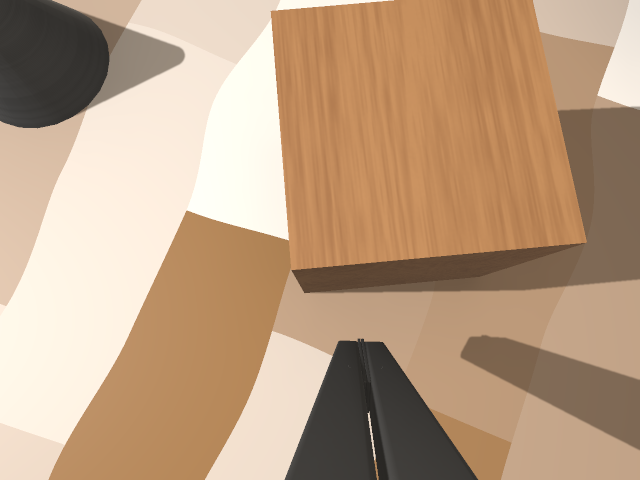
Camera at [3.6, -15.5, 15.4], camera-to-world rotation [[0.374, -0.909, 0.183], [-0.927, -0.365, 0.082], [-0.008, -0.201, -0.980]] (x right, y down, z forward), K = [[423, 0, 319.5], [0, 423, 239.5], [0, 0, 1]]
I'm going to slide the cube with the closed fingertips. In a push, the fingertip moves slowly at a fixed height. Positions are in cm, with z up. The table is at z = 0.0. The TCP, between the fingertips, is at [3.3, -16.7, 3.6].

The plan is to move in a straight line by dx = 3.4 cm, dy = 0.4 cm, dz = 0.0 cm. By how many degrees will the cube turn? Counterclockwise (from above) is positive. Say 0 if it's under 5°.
0

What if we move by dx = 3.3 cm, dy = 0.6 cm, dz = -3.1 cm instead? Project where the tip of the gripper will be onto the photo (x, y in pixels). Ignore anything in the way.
[369, 250]

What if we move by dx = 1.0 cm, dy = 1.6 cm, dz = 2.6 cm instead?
[318, 287]

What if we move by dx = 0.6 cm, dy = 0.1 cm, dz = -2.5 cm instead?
[356, 328]
